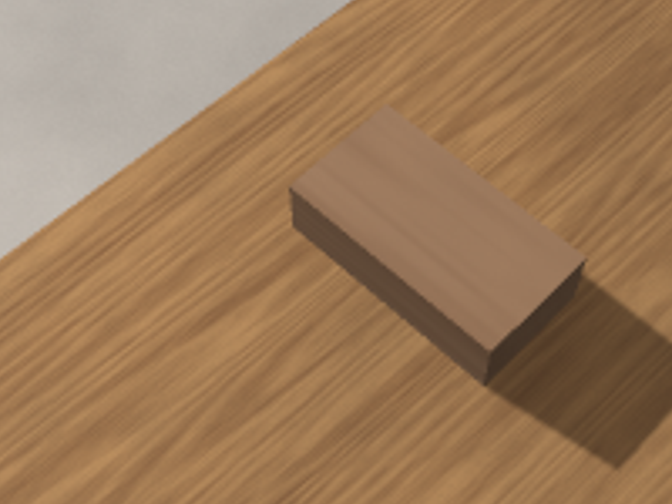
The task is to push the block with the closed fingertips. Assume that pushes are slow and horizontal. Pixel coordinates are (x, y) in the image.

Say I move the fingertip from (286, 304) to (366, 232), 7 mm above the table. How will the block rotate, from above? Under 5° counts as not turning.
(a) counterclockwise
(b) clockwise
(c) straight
b
